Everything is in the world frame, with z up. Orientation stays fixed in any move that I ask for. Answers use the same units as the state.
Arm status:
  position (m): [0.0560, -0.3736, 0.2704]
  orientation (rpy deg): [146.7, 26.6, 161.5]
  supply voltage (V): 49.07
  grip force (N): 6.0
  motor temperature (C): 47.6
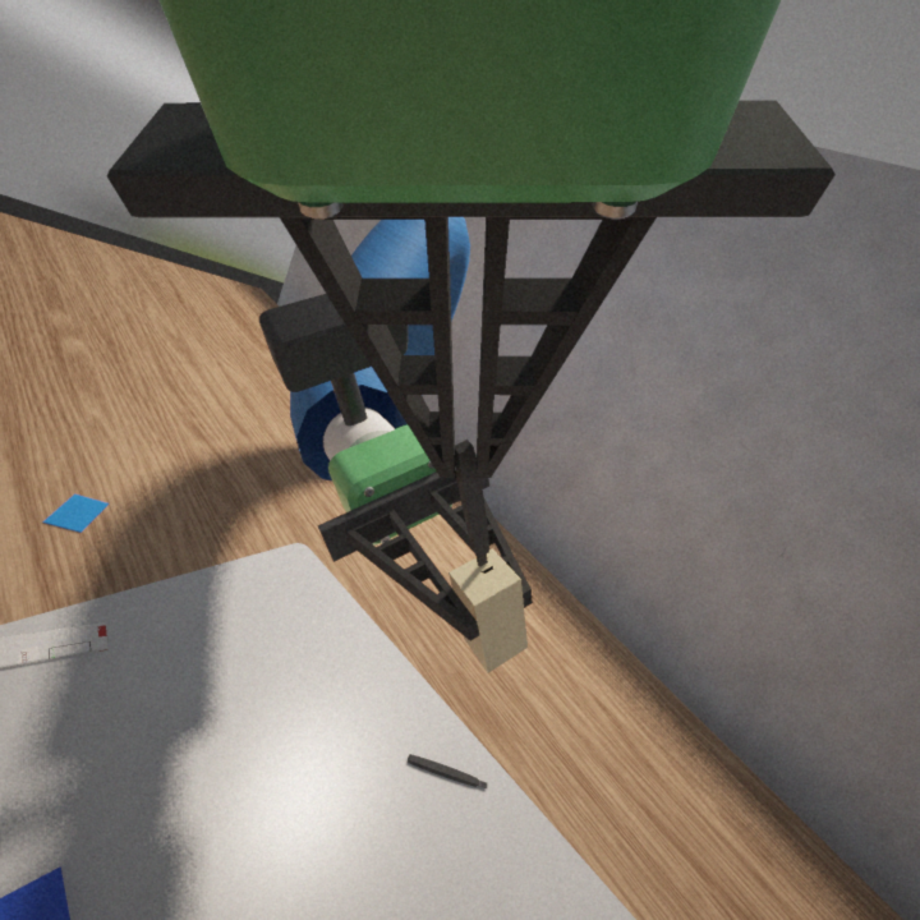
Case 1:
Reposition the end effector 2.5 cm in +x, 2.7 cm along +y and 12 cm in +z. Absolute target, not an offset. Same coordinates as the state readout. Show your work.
Now at [0.0560, -0.3736, 0.2704]
Move by [0.0250, 0.0270, 0.1200]
x: 0.0560 + 0.0250 = 0.0810
y: -0.3736 + 0.0270 = -0.3466
z: 0.2704 + 0.1200 = 0.3904
So: [0.0810, -0.3466, 0.3904]

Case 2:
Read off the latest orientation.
[146.7, 26.6, 161.5]
